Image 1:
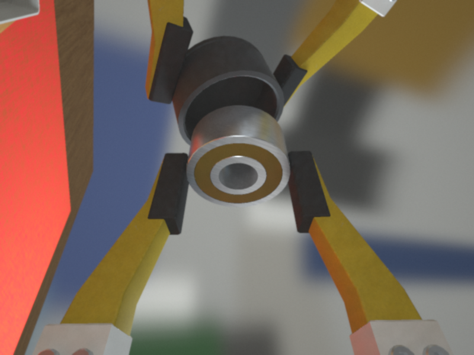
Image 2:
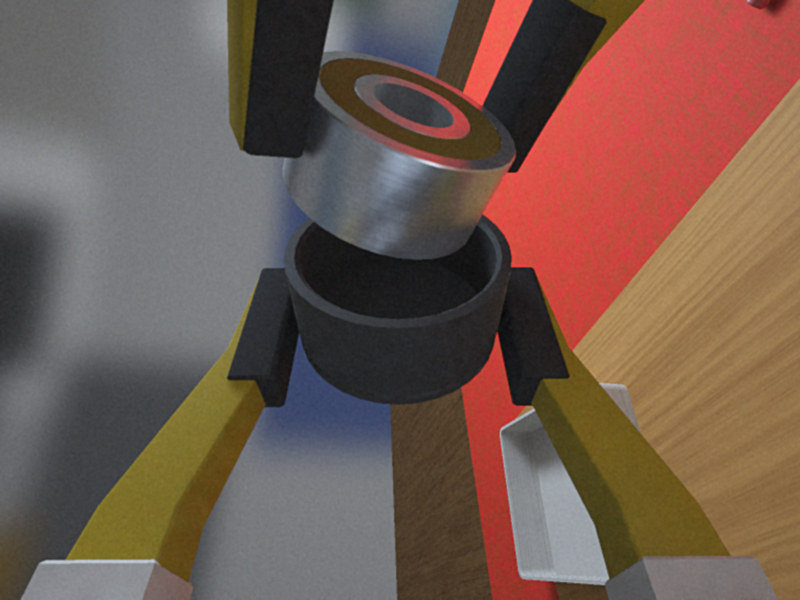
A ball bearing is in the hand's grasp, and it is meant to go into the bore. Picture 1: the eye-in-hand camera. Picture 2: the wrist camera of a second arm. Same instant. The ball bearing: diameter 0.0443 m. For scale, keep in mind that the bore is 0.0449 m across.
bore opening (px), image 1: (233, 119)
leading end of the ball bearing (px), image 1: (237, 145)
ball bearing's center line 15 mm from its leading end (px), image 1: (238, 168)
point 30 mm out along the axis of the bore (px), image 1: (253, 170)
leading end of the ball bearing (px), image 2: (382, 191)
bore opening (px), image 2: (398, 246)
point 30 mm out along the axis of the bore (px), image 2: (397, 111)
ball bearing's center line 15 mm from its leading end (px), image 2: (405, 130)
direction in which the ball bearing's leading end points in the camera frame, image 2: [-0.33, 0.66, 0.67]
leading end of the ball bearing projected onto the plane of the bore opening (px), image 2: (383, 228)
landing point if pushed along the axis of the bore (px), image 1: (232, 131)
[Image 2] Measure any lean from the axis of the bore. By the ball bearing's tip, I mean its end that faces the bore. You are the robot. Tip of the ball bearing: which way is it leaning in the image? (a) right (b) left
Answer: b
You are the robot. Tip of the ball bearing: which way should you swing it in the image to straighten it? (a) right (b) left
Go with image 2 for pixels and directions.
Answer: a
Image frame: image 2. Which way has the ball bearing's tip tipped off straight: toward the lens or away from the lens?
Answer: Away from the lens, by 3°.
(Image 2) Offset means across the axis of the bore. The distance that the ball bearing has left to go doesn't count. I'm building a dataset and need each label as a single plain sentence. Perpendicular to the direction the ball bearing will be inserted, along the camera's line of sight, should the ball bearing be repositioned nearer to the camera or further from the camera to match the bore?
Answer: It should be repositioned nearer to the camera.
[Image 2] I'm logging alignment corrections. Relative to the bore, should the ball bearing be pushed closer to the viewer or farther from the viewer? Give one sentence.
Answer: It should be pushed closer to the viewer.
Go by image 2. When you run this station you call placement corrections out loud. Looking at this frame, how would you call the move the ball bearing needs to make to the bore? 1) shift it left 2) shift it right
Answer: 2
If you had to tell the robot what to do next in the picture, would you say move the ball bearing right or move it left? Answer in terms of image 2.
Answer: I'd say move it right.
